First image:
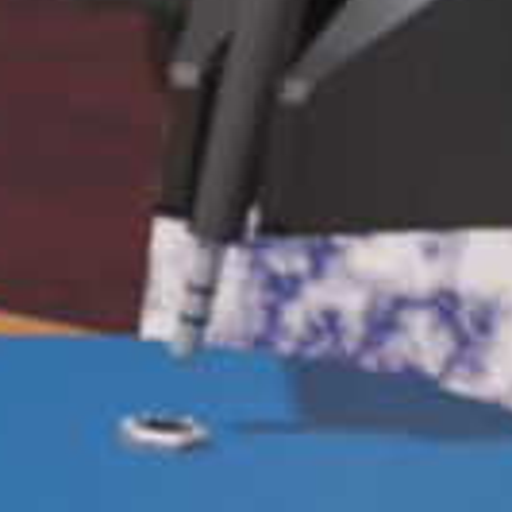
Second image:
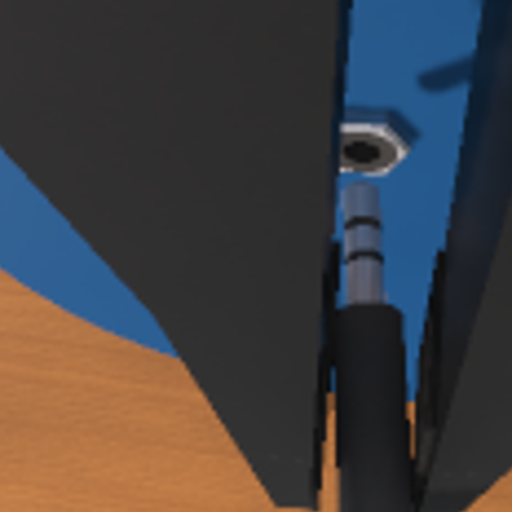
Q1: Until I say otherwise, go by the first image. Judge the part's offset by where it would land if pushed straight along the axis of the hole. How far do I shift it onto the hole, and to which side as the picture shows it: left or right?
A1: 1.2 mm to the left

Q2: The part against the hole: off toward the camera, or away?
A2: away

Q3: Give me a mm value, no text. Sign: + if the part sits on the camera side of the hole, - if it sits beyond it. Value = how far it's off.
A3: -4.2

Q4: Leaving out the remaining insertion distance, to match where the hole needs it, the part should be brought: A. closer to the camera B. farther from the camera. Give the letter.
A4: A

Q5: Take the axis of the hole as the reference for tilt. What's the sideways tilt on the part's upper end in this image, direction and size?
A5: Right, 7°
